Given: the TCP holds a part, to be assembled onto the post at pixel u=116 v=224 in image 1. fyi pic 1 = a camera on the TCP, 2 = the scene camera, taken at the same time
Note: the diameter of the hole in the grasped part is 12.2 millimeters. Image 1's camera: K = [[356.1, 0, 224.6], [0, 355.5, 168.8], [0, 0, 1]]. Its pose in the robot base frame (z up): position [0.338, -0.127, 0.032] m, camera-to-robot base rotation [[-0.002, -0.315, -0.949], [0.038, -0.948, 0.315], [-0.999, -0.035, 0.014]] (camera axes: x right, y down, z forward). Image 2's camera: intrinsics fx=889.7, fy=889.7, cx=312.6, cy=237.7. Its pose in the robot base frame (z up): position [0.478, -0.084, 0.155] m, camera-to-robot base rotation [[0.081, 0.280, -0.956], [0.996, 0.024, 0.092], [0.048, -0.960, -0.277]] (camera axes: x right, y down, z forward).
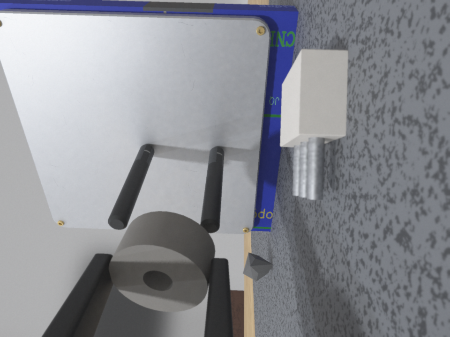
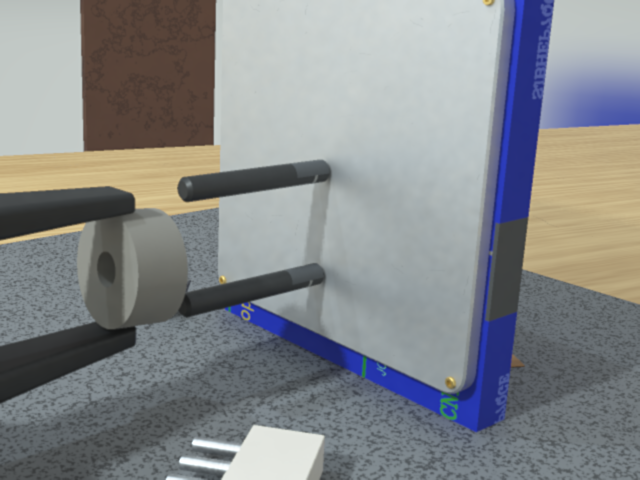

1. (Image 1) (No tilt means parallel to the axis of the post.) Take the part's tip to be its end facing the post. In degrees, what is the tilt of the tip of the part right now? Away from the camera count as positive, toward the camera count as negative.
-2°
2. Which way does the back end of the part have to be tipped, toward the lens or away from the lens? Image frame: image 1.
Toward the lens
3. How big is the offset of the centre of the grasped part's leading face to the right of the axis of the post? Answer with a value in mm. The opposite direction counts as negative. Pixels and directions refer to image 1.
26
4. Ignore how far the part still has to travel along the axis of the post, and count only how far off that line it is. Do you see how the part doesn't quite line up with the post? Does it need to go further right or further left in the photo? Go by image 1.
It needs to go further left.
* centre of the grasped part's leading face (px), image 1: [170, 245]
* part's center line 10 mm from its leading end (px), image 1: [164, 262]
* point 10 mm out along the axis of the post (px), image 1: [110, 240]
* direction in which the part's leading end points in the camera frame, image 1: [0.14, -0.56, 0.82]
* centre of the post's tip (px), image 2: [182, 190]
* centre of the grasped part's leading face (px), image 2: [155, 265]
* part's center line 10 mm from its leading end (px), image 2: [130, 267]
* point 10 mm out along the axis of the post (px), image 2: [157, 193]
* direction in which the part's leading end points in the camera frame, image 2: [0.73, -0.05, 0.68]
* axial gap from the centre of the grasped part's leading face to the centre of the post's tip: 10 mm
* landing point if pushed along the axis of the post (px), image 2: [178, 260]
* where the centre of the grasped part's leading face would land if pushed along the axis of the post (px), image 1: [173, 230]
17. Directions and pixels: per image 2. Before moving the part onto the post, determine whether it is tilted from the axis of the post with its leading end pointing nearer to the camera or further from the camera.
further
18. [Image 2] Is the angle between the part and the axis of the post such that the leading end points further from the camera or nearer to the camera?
further
